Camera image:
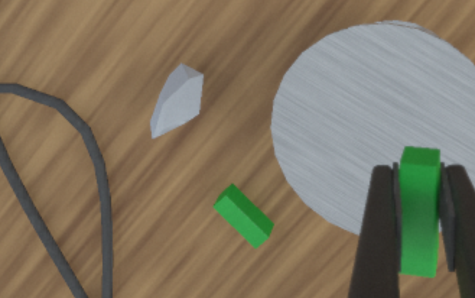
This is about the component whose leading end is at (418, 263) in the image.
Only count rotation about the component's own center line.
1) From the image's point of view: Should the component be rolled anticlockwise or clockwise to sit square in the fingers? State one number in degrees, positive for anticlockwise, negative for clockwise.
+12
